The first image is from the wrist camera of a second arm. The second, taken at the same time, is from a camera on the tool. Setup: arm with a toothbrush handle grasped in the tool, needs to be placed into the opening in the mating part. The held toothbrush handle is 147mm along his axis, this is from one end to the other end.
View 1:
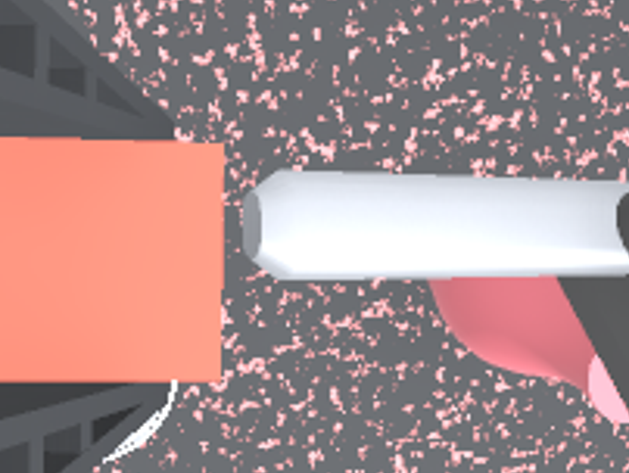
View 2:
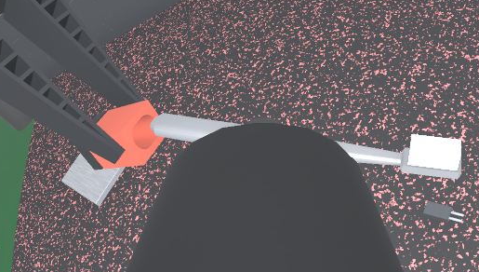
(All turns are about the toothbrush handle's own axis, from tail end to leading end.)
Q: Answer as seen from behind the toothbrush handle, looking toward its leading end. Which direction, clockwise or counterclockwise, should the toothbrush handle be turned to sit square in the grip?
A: clockwise
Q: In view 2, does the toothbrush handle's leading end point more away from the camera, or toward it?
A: away
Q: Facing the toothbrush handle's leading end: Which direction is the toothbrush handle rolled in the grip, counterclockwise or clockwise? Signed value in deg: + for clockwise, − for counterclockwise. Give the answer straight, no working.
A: 20
